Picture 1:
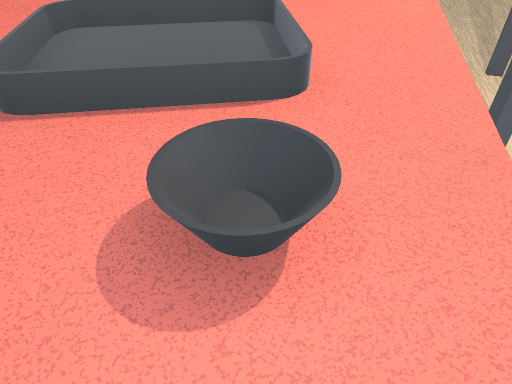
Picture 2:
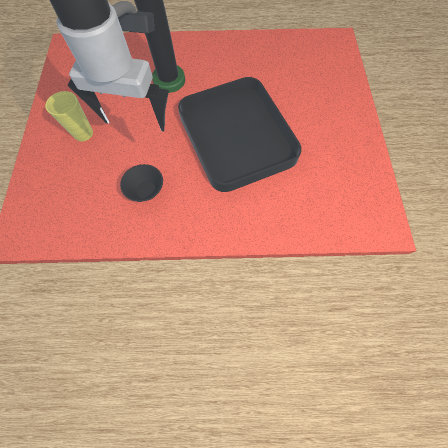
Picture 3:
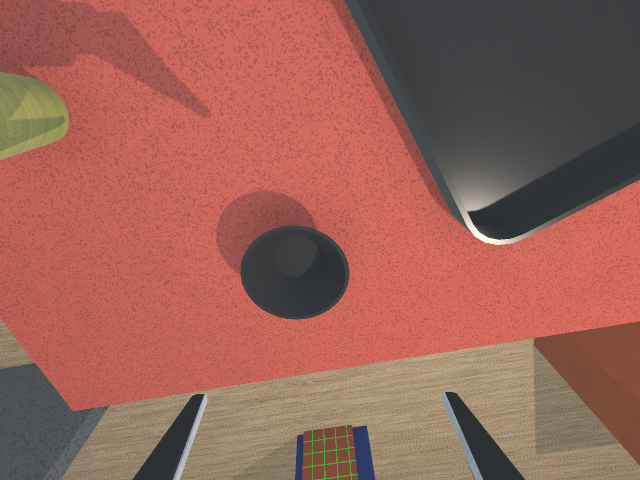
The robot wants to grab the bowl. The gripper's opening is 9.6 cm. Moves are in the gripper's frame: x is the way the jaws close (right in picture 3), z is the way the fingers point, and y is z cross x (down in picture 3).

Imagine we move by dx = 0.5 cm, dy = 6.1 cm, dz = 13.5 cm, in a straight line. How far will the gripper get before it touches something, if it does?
All the way
